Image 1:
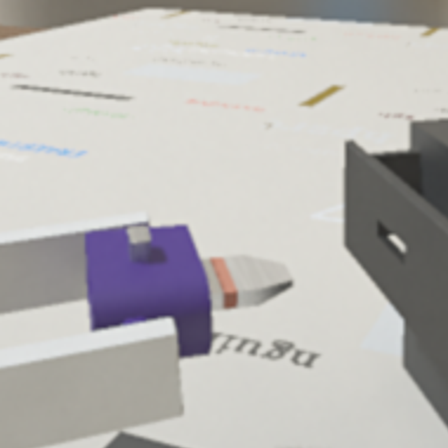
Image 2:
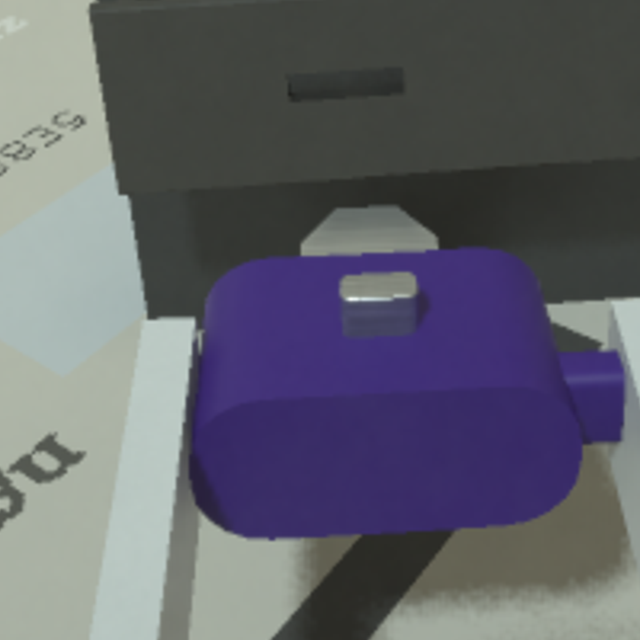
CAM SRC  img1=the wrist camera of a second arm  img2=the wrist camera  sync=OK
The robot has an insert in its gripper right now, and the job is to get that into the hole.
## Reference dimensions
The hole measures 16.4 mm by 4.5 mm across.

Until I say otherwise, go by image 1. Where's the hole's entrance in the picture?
(390, 241)

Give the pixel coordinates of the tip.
(288, 275)

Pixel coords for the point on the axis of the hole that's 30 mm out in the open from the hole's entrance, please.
(263, 258)

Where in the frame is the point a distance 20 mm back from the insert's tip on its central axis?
(197, 285)

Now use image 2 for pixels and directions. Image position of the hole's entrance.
(346, 84)

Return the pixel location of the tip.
(365, 213)

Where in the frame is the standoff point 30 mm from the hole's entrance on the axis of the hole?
(353, 213)

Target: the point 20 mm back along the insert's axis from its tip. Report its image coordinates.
(374, 316)

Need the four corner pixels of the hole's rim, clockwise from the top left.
(286, 74), (403, 66), (405, 94), (289, 102)

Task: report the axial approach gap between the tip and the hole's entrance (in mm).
24.7

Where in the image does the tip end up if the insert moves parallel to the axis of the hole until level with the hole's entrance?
(358, 108)

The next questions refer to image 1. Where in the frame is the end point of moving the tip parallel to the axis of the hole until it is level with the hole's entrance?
(392, 260)

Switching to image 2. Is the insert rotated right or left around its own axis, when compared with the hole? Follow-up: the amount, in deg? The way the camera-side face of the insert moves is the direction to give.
2 degrees right

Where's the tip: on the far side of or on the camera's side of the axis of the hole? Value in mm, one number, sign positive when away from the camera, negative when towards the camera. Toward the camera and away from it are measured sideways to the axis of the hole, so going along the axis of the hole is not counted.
4.1

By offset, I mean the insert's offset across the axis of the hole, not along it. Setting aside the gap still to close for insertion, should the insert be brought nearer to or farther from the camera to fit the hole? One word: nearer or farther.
nearer

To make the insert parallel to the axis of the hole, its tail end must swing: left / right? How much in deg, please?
1 degree left

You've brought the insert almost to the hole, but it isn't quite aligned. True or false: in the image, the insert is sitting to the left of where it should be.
False

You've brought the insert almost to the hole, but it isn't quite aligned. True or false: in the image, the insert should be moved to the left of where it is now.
True

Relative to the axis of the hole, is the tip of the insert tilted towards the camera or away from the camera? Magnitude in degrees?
2 degrees away

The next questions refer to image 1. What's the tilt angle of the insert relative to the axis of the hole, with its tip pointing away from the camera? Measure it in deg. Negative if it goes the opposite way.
2

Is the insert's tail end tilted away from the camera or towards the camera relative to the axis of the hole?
Towards

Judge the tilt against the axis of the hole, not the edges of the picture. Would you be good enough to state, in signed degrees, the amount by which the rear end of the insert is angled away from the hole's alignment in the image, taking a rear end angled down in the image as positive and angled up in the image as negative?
-2°

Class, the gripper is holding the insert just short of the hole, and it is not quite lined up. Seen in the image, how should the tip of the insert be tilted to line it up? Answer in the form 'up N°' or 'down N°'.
up 2°
